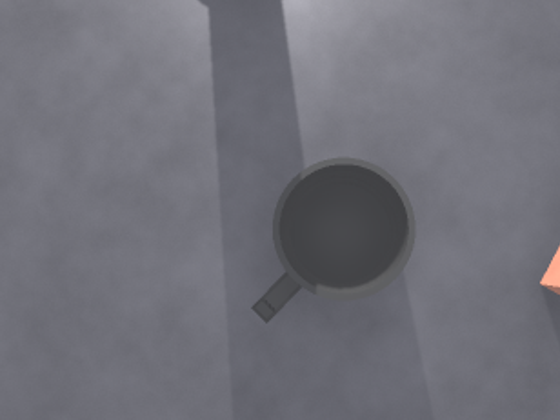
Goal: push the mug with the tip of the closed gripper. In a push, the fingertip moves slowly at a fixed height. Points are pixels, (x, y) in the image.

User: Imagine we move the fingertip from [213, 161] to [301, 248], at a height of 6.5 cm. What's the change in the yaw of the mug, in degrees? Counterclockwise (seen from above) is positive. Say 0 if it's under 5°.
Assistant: 17
